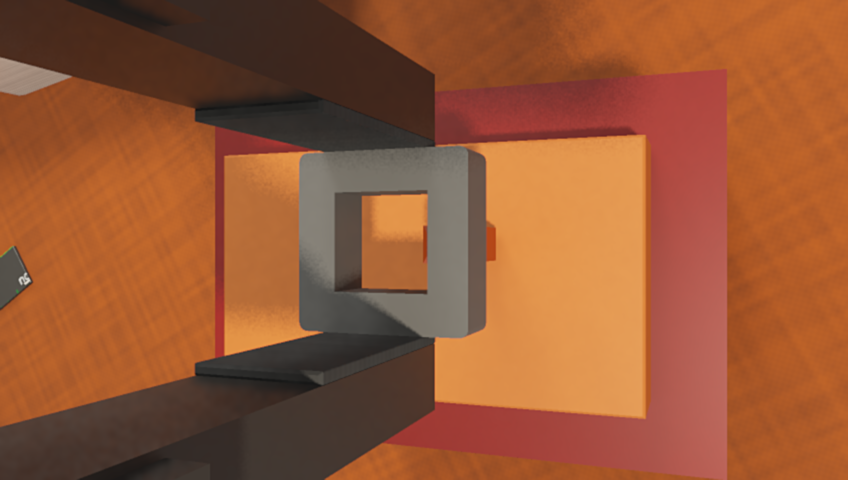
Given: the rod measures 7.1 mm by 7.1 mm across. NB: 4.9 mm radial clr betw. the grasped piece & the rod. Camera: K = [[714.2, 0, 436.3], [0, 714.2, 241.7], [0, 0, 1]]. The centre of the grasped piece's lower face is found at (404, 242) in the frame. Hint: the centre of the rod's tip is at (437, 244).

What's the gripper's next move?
Move the grasped piece 5.1 mm nearer to the camera. Then guide it straight on.
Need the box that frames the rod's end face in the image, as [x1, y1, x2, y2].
[428, 234, 447, 254]
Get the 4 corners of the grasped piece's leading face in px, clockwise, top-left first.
(328, 160), (486, 152), (486, 331), (328, 324)
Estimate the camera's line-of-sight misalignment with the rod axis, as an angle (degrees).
20.2°
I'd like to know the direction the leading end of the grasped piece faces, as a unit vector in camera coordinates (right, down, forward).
[0.35, 0.00, 0.94]
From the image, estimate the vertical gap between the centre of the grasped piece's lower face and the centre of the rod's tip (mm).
3.2 mm
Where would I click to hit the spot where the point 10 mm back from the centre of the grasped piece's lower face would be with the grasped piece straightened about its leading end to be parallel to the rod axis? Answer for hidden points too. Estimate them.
(381, 242)
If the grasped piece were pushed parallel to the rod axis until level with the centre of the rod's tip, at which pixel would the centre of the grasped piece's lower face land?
(411, 242)
